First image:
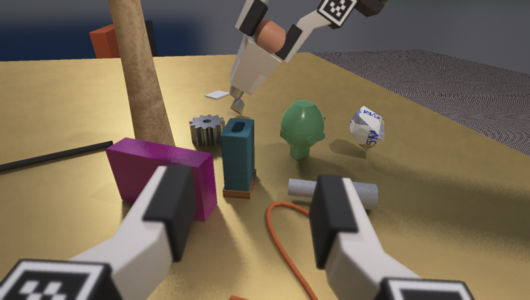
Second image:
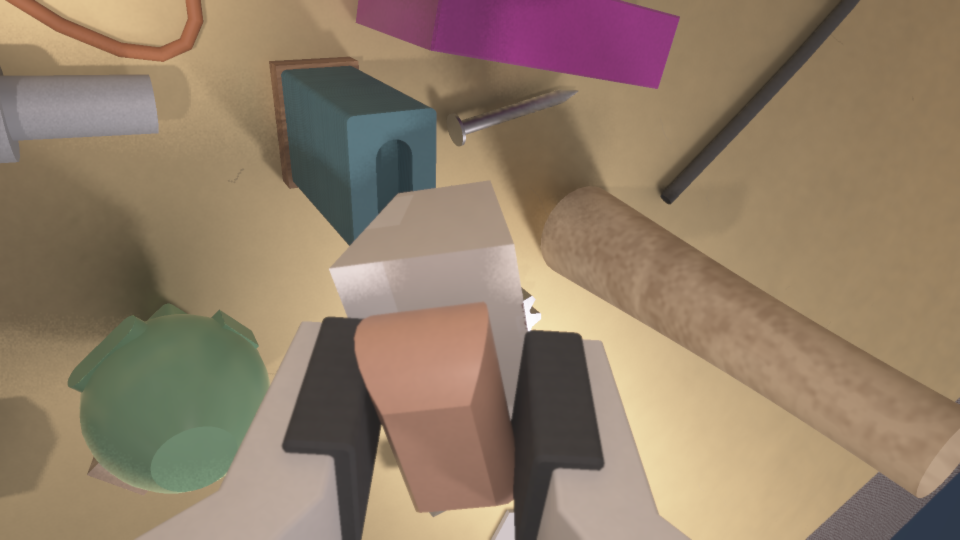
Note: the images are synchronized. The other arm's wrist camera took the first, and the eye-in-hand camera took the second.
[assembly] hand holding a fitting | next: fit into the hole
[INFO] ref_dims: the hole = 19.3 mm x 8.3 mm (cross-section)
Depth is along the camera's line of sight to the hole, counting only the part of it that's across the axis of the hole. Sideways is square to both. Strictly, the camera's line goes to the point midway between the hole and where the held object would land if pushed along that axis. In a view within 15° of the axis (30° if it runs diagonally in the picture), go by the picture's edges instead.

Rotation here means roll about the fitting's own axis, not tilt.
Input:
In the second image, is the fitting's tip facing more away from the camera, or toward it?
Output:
Away
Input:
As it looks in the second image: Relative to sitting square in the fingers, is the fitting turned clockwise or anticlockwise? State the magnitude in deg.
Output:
14 degrees anticlockwise
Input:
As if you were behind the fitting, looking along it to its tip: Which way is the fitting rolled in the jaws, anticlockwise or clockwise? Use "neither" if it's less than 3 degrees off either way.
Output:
Anticlockwise
